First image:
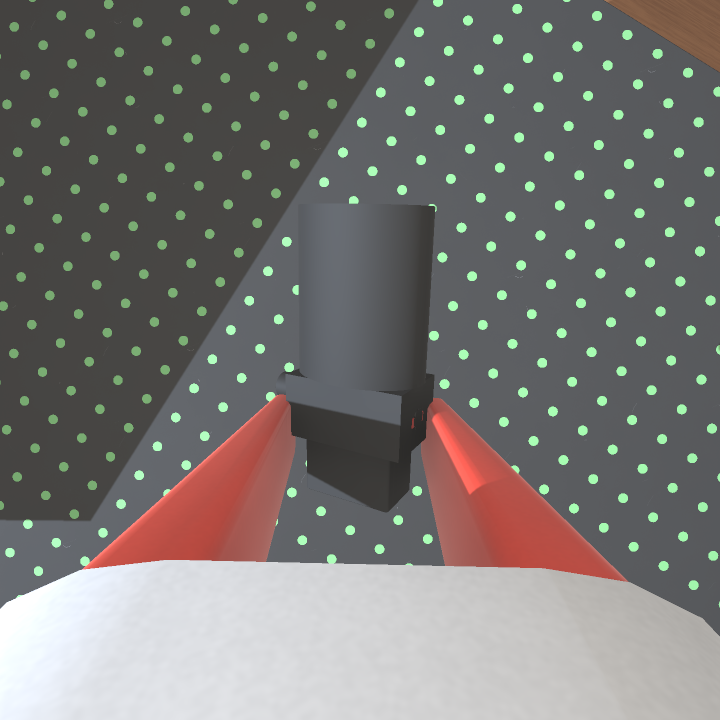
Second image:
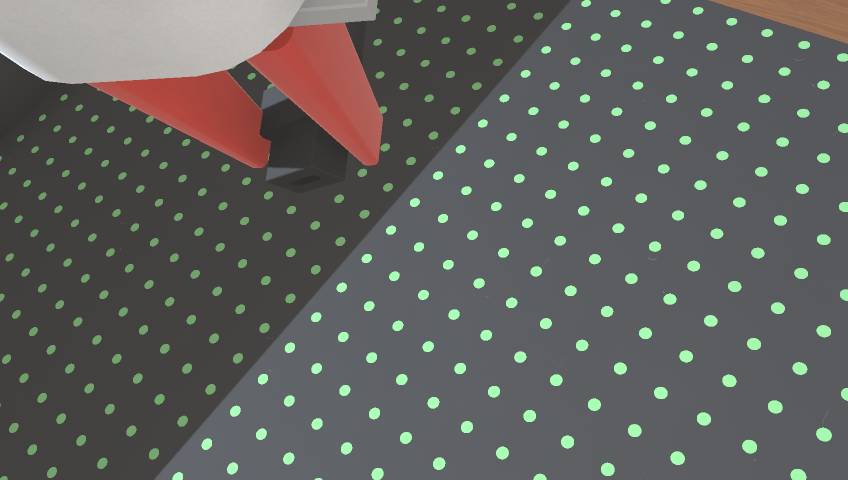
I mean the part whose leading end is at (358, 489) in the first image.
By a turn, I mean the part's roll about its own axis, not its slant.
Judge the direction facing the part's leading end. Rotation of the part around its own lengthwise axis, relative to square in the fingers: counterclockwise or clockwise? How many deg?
counterclockwise, 29 degrees

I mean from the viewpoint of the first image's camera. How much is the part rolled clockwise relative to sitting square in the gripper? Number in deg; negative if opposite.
29
